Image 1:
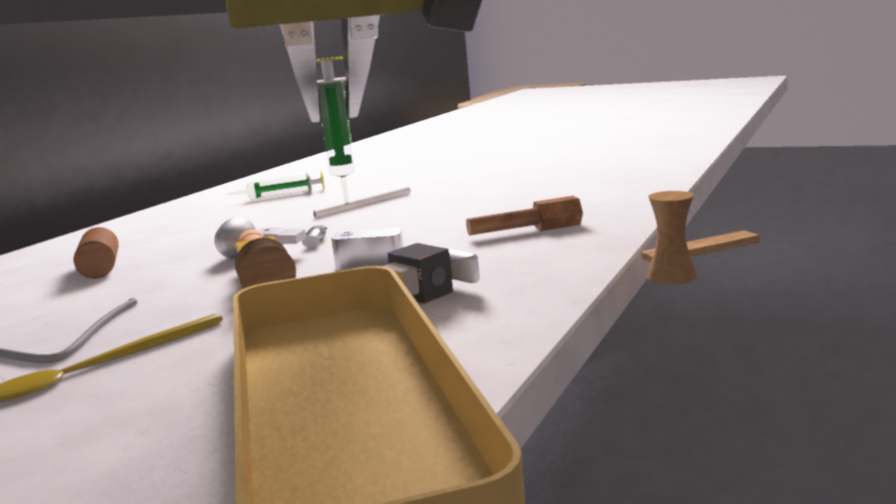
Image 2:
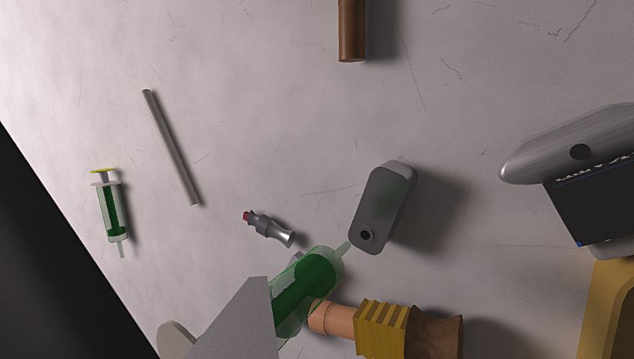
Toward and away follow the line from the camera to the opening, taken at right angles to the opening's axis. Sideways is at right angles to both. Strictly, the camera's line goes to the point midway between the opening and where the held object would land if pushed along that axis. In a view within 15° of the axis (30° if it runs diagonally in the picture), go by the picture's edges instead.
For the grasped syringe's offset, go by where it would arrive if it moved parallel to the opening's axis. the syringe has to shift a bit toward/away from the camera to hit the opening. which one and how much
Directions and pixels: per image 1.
toward, 1.7 mm
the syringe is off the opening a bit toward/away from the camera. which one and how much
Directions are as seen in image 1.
away, 1.7 mm
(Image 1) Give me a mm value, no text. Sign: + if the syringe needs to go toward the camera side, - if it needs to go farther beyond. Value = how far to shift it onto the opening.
1.7
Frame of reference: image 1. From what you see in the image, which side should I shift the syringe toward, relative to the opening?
The left
